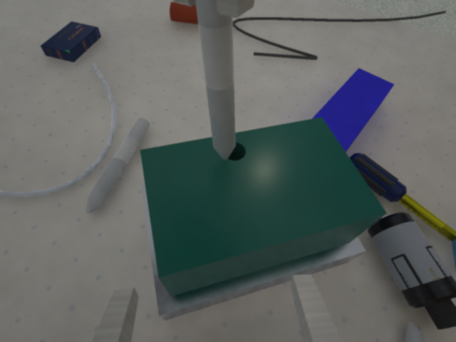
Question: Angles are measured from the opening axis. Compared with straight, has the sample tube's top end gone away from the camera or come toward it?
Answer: Away

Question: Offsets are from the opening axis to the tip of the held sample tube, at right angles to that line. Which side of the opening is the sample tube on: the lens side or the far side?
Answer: the lens side

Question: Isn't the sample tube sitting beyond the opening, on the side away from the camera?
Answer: No

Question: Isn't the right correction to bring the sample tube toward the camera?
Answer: No

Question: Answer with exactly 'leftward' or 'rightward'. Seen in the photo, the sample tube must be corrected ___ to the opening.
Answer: rightward

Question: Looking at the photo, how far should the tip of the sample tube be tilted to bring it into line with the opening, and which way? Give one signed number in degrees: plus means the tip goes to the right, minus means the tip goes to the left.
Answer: -6°

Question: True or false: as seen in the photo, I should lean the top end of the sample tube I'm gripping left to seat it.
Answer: False
